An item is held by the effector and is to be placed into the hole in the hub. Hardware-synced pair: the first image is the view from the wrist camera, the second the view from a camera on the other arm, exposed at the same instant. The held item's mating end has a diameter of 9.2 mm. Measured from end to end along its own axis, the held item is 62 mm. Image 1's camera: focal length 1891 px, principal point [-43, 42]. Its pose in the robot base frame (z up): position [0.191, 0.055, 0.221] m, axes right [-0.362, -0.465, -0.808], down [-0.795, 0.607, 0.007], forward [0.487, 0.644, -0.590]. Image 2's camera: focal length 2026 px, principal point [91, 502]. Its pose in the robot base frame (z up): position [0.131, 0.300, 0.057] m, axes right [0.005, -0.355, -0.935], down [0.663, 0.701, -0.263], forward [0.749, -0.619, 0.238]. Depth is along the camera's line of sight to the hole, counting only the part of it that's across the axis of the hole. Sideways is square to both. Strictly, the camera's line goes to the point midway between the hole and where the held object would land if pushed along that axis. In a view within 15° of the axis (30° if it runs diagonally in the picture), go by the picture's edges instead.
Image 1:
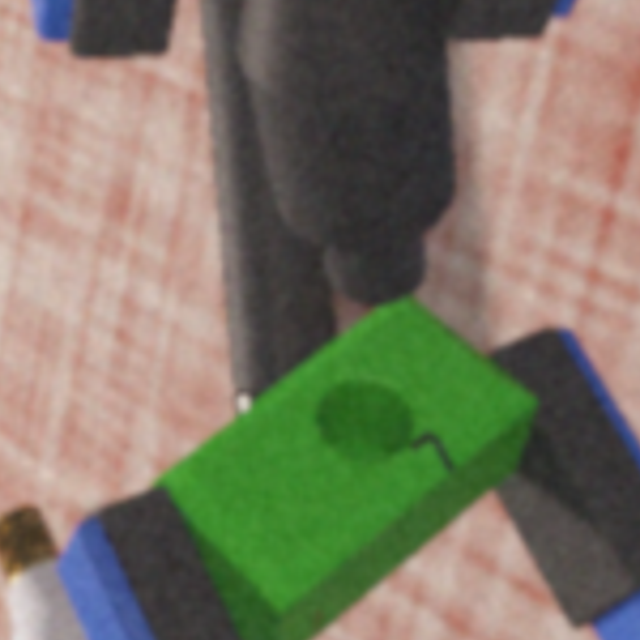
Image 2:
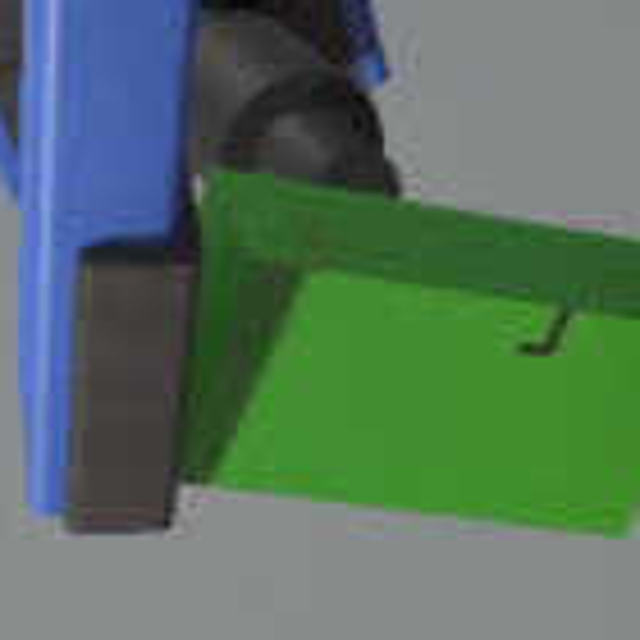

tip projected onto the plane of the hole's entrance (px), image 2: [424, 326]
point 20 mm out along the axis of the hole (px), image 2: [349, 179]
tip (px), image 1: [377, 269]
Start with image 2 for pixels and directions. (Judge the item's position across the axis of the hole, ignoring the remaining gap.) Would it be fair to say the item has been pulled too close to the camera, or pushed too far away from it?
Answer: pushed
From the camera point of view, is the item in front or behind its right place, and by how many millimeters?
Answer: Behind, 2.9 mm
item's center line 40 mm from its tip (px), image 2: [205, 72]
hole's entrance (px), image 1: [364, 417]
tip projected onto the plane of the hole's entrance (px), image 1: [359, 392]
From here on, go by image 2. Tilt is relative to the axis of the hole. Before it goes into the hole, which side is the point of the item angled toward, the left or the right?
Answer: It's angled toward the right.
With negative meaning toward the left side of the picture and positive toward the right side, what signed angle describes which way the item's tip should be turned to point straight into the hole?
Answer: -10°
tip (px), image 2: [354, 200]
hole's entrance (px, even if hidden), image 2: [414, 296]
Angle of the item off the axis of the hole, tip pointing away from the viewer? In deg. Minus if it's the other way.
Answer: -3
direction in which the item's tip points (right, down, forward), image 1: [0.24, 0.71, 0.66]
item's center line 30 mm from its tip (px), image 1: [344, 43]
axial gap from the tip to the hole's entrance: 21.3 mm
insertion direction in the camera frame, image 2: [0.15, 0.58, -0.80]
